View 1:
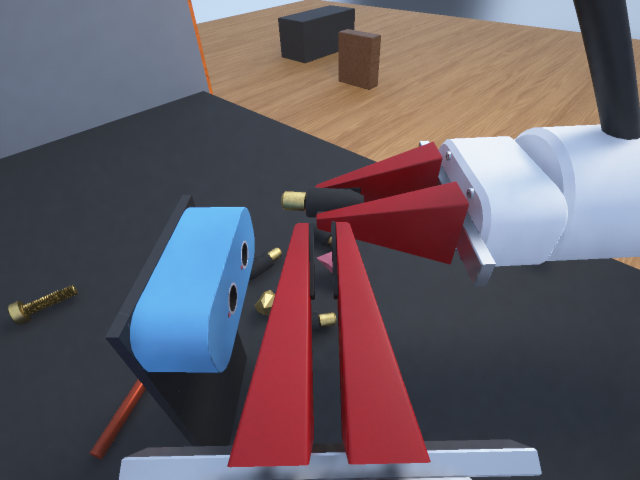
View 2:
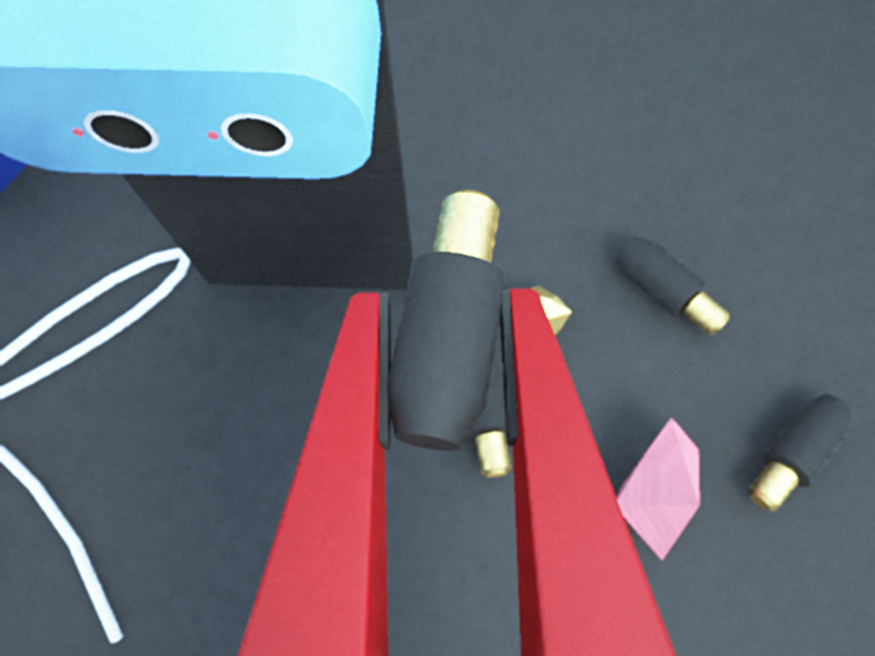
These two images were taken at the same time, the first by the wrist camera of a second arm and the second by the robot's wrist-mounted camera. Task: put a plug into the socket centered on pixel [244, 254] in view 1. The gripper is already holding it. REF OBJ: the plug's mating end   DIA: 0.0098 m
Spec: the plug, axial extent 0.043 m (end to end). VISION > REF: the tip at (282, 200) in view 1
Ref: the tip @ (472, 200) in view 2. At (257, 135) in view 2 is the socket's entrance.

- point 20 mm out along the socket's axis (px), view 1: (288, 254)
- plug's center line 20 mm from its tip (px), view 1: (319, 202)
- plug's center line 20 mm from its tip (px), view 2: (452, 306)
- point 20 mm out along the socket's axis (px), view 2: (242, 233)
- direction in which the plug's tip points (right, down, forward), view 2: [0.17, -0.92, 0.34]
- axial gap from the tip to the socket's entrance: 13.1 mm
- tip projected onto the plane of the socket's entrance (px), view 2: (473, 136)
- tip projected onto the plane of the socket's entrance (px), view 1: (258, 200)
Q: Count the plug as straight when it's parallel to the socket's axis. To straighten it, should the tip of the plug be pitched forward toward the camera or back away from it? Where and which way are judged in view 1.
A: The tip should be pitched forward toward the camera.
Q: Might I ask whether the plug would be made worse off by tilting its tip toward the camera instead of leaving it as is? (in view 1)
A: No
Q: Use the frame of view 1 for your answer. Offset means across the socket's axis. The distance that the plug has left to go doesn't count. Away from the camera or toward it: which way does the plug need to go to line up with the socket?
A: toward
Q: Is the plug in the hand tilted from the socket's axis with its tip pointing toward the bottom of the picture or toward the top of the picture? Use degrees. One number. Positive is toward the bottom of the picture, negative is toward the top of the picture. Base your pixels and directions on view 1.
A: -5
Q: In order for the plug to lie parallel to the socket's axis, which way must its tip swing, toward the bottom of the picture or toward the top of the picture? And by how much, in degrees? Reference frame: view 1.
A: 5 degrees down
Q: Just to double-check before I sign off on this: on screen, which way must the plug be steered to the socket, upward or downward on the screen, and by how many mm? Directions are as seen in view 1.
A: Downward, 26.3 mm
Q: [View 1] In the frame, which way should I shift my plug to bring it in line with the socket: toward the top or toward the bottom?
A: bottom
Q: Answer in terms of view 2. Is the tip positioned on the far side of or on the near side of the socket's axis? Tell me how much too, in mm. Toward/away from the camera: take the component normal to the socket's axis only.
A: 7.8 mm to the near side
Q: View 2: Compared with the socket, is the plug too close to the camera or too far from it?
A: Too close
